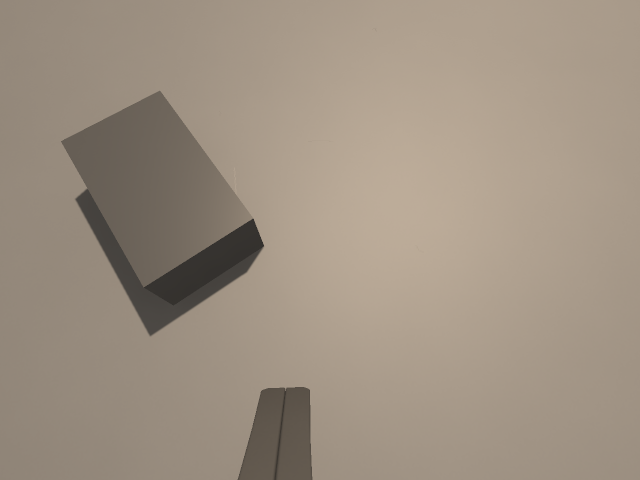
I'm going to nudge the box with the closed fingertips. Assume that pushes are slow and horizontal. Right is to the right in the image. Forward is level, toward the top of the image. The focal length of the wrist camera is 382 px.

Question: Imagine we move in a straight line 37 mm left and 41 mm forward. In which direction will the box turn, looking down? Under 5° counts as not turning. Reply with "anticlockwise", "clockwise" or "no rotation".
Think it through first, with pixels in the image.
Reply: The push goes from (286, 393) to (173, 252).
In the image, it goes mostly up.
The center of mass is at (166, 195).
The push's line passes left of the center of mass.
Pushing up, left of the center of mass, turns it clockwise.
Answer: clockwise
